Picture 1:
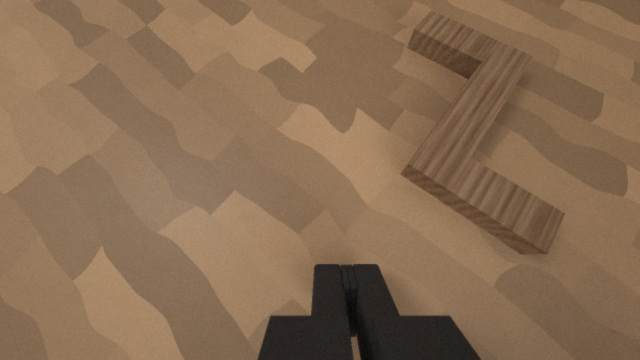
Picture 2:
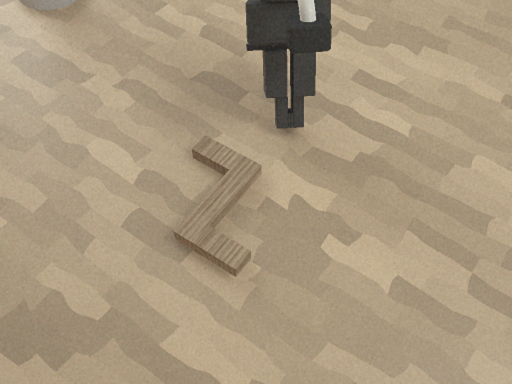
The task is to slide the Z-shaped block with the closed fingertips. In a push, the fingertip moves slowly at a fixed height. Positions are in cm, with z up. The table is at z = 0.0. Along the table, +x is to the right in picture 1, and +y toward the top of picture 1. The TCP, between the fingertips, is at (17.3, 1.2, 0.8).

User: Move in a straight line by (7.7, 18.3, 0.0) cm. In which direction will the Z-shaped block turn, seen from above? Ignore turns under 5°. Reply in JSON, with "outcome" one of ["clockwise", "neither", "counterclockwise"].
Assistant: {"outcome": "clockwise"}
